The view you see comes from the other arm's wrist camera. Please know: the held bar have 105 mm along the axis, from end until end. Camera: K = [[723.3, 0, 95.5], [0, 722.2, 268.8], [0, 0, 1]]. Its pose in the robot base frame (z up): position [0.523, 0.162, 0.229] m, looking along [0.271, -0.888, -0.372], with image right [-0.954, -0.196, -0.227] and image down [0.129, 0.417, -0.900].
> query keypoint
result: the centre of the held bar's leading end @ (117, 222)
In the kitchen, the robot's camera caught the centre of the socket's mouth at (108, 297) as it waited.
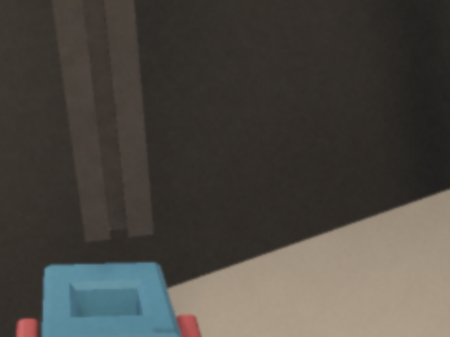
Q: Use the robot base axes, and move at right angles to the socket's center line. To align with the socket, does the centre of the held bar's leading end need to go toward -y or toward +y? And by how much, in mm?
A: 1 mm +y

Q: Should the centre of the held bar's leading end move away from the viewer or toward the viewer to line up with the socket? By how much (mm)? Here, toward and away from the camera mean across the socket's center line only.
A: 0 mm

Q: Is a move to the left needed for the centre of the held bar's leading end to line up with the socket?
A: yes

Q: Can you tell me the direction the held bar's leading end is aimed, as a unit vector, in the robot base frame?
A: [0.14, -0.13, -0.98]

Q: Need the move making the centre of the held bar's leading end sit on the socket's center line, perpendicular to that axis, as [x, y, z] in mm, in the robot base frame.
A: [1.9, 0.6, 0.4]

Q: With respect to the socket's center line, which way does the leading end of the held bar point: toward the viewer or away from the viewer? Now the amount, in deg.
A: 7 degrees away

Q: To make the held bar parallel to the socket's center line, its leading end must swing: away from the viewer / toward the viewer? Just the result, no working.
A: toward
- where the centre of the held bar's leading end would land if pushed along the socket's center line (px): (117, 297)
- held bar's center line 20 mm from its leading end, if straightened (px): (117, 136)
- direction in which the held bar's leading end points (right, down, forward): [0.11, 0.85, 0.52]

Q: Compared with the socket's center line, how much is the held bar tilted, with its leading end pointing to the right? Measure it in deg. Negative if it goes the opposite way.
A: 6
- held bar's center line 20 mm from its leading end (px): (108, 140)
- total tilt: 9 degrees
